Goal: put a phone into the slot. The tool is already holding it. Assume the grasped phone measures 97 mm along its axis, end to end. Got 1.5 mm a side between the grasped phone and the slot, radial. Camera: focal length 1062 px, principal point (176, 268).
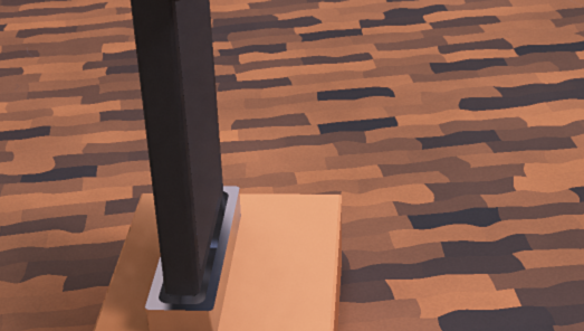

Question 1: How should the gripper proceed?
It's lined up and straight, so push it straight in.

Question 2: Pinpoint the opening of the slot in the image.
(195, 243)

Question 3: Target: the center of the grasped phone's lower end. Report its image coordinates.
(196, 242)

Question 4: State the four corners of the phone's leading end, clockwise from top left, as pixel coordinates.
(197, 194), (219, 194), (194, 296), (170, 295)

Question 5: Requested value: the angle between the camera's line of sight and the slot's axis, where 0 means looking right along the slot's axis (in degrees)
57

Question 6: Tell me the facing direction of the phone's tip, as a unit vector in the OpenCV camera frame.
[0.09, 0.82, 0.57]

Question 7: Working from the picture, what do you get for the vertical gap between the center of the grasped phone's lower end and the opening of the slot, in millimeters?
0

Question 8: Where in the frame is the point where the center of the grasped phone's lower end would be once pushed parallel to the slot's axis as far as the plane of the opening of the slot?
(196, 242)
